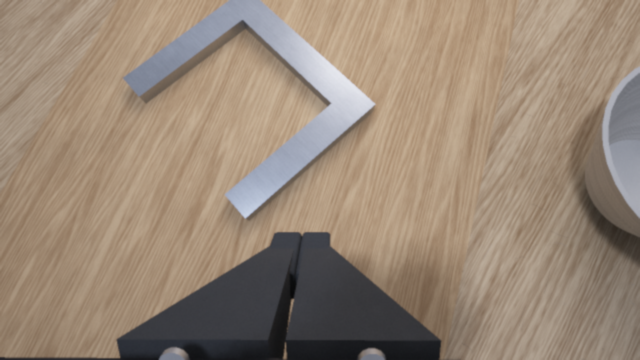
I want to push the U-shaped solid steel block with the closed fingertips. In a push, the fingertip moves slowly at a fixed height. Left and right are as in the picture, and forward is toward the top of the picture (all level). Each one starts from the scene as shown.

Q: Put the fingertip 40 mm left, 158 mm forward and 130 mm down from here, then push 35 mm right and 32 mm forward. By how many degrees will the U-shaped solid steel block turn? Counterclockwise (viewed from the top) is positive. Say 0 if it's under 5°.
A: 0

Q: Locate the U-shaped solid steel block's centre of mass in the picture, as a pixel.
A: [262, 82]

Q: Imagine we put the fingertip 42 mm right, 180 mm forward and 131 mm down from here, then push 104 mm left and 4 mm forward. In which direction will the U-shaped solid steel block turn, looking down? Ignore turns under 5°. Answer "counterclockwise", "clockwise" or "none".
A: counterclockwise

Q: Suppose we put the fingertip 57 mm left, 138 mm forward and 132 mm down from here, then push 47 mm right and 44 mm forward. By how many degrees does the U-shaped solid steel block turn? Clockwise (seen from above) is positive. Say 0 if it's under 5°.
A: 0

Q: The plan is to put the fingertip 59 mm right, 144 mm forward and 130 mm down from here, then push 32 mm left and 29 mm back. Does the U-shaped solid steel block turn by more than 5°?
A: Yes.

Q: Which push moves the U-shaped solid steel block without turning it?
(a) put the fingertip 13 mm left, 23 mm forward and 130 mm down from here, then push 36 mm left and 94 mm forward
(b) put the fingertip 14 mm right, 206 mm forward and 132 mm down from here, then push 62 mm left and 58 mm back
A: (b)

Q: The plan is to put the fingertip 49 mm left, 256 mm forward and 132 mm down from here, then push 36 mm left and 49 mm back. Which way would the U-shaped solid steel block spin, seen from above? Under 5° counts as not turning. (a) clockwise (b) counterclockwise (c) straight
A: b
